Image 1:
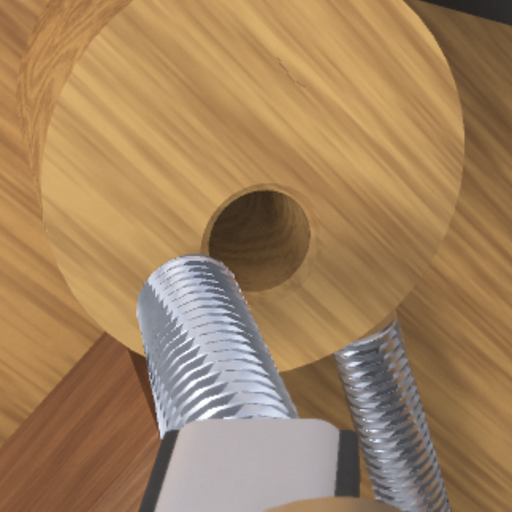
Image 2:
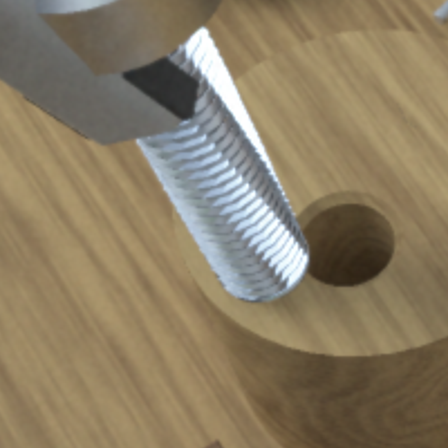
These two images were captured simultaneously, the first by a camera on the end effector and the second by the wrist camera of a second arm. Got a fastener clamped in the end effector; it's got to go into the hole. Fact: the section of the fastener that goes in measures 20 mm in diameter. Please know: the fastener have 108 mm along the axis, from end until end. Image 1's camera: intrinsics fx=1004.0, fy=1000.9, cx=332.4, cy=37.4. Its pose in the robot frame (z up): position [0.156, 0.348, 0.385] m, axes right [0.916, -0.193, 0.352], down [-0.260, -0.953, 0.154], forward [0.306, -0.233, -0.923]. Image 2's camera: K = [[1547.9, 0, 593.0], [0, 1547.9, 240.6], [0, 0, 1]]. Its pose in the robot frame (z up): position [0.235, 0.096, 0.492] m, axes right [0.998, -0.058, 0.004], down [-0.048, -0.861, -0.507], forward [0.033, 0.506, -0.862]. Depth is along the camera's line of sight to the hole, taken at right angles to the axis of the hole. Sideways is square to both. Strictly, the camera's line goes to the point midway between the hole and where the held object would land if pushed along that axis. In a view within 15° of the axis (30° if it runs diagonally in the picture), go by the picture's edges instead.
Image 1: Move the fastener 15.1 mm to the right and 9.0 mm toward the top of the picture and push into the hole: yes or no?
No. Swing the fastener's rear end 5° to the right, pivoting on its leading end. Then make that move, and push it straight in.
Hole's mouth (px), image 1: (263, 244)
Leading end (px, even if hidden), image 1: (188, 301)
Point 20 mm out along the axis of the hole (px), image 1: (296, 284)
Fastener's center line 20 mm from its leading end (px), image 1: (204, 350)
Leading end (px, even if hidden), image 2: (265, 264)
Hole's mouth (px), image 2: (345, 239)
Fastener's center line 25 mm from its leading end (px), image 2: (231, 201)
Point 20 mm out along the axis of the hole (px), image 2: (332, 189)
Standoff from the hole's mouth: 0.9 mm
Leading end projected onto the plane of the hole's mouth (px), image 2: (266, 266)
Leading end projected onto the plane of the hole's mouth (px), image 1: (187, 299)
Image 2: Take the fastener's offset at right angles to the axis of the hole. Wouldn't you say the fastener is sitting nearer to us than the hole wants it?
Yes
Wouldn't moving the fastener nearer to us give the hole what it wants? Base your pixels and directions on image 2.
No
